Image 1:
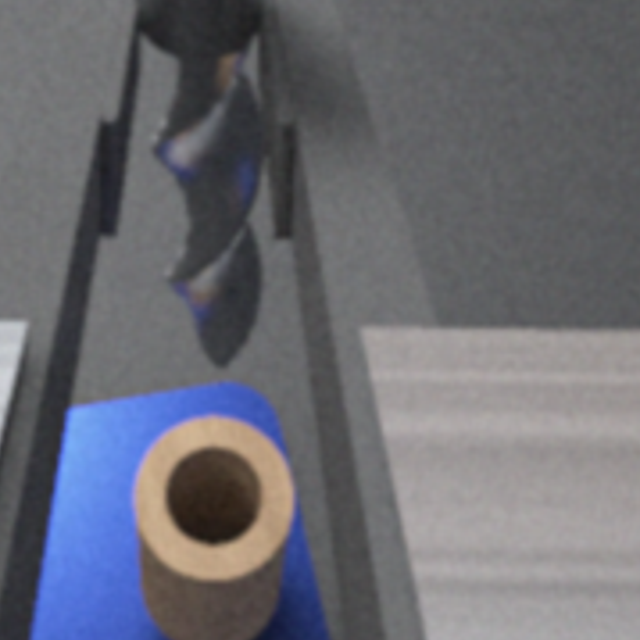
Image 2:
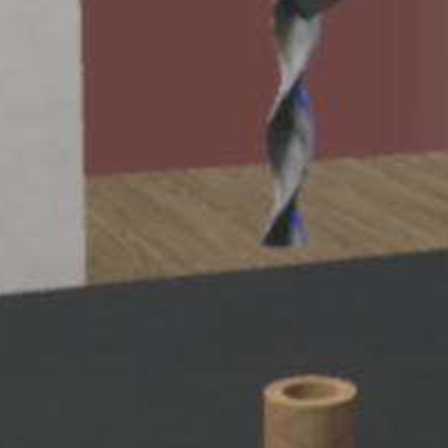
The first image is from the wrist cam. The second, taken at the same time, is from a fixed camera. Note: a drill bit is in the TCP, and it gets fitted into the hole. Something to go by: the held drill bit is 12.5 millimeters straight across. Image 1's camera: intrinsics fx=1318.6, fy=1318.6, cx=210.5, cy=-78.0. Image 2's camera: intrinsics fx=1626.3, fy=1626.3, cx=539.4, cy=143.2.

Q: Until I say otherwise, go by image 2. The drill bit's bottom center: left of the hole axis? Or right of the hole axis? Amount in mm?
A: Left, 7 mm
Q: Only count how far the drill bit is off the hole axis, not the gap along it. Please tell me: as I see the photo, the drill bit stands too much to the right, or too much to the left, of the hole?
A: Too much to the left
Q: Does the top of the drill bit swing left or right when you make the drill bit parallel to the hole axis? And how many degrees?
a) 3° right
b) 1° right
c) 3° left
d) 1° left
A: c
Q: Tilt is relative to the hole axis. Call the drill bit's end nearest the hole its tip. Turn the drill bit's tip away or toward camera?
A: toward
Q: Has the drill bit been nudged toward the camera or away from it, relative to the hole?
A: Toward it
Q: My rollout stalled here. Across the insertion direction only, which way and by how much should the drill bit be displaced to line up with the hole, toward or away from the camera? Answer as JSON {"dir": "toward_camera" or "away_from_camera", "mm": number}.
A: {"dir": "away_from_camera", "mm": 1}
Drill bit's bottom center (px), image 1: (215, 325)
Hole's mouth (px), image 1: (213, 494)
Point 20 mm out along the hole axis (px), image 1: (216, 440)
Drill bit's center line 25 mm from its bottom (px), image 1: (211, 235)
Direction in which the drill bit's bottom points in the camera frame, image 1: [0.02, 0.66, 0.75]
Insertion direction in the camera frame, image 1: [-0.02, 0.70, 0.72]
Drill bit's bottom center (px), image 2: (283, 244)
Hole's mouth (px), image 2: (310, 390)
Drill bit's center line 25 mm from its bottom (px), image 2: (289, 151)
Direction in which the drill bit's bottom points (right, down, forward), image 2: [-0.08, 0.98, 0.20]
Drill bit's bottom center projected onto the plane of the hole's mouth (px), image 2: (283, 392)
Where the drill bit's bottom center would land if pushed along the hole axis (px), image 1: (210, 448)
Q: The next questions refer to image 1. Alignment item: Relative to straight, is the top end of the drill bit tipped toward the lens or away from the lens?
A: The top end is tipped 3° toward the lens.
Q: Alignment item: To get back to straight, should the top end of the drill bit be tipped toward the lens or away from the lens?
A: The top end should be tipped 3° away from the lens.
